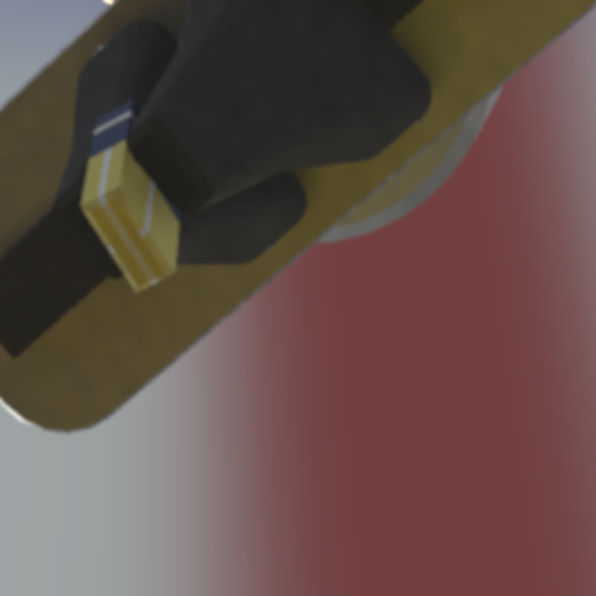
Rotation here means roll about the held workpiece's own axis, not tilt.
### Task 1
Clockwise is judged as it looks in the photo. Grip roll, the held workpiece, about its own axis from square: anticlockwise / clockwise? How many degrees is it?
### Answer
Clockwise, 14 degrees

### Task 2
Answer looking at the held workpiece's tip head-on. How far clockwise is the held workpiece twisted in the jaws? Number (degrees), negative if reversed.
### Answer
14

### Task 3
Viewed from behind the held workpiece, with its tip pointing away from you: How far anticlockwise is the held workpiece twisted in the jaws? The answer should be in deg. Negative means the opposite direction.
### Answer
14
